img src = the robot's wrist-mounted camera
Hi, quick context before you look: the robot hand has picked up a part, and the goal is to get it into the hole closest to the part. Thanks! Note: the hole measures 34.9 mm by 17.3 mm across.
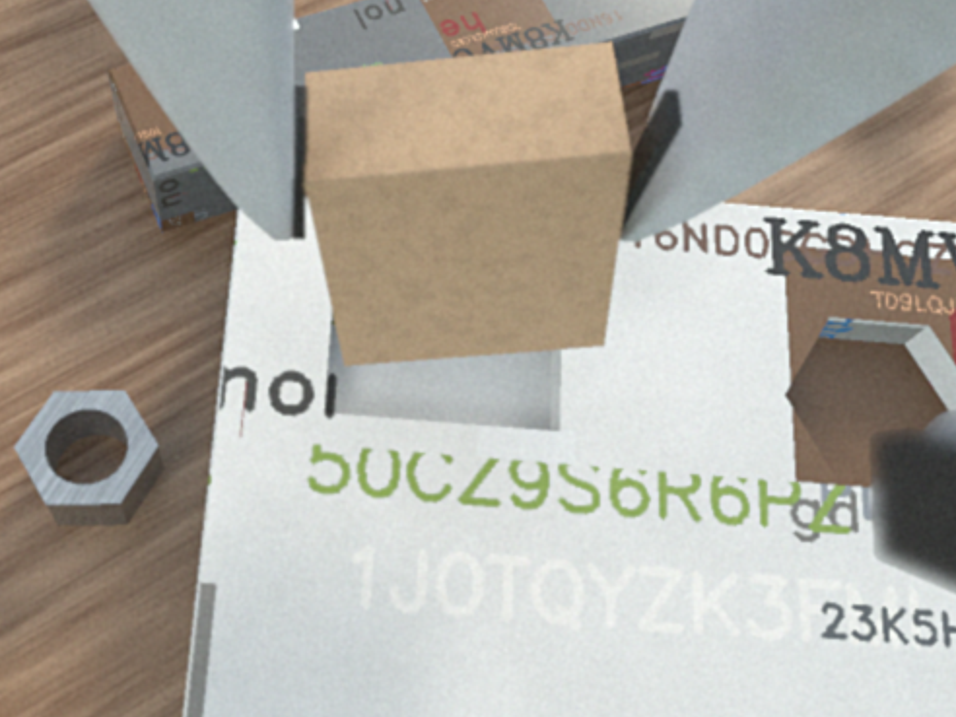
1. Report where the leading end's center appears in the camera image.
x=469, y=306
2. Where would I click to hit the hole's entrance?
x=444, y=367
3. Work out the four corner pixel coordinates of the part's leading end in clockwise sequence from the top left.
x=343, y=268, x=589, y=247, x=604, y=347, x=344, y=367
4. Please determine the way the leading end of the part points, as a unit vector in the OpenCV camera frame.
[0.11, 0.48, 0.87]
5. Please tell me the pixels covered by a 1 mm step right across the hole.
6.7
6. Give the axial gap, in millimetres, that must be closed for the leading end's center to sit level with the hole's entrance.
18.3 mm
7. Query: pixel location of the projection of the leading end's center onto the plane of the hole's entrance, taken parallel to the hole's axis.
x=451, y=358
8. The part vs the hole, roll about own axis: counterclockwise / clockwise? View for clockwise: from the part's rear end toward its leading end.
counterclockwise
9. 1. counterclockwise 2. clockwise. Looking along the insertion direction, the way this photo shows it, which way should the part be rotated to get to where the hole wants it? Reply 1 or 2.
2
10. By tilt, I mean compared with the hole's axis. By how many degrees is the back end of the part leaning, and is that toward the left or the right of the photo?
12°, toward the left.
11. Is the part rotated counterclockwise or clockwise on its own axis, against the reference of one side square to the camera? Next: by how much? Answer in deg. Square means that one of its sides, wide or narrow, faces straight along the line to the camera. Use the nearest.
2° counterclockwise
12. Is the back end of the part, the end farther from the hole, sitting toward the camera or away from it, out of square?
Away from it
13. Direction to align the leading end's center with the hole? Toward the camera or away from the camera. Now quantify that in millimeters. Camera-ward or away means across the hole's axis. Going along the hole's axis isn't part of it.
1.7 mm toward
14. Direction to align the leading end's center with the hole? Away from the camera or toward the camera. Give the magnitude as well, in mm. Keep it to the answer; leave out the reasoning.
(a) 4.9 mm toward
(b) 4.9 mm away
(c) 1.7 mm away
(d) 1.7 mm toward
d
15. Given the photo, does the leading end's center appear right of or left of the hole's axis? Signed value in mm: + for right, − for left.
0.5
